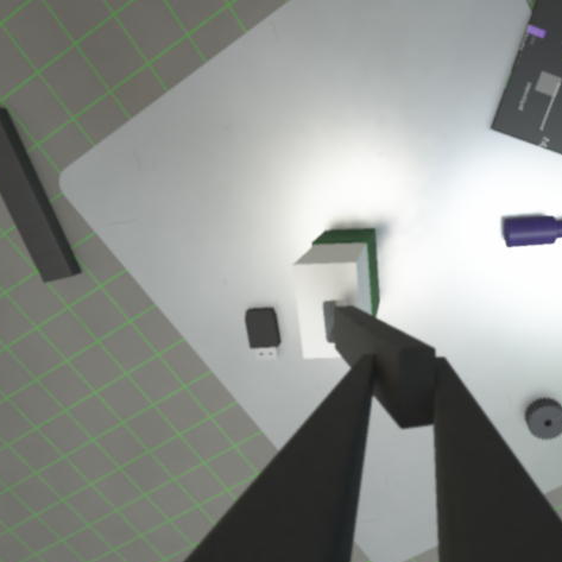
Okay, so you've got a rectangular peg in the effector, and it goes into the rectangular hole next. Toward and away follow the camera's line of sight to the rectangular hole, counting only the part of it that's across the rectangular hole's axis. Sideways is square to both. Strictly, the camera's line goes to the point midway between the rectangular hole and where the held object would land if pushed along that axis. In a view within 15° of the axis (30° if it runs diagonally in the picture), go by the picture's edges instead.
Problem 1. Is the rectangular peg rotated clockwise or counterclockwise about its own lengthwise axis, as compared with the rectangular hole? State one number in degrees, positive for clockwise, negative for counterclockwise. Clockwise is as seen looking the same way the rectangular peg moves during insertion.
4

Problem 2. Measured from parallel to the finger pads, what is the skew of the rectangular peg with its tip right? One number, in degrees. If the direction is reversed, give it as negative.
-18

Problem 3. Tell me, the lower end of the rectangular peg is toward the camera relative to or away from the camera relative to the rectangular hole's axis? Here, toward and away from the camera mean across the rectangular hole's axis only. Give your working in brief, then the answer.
Tip at (344, 327), rectangular hole at (336, 322)
Gap along the axis ≈ 7.4 mm
Pushed straight in, it lands at (347, 321)
Its miss has a component of 4.5 px toward the camera
Scale that way ≈ 1.97 px/mm
Offset = 4.5 / 1.97 = 2.3 mm
Answer: toward

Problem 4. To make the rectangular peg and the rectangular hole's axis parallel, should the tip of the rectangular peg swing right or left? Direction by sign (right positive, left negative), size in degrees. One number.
12

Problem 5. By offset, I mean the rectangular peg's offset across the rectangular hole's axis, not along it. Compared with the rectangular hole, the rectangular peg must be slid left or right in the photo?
Left

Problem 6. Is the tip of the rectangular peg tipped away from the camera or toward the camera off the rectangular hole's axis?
away

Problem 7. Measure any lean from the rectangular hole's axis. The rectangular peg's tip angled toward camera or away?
away

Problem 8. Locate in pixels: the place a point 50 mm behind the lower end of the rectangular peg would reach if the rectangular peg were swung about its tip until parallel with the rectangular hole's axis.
(322, 382)

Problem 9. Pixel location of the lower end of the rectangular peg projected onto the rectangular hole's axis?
(333, 327)
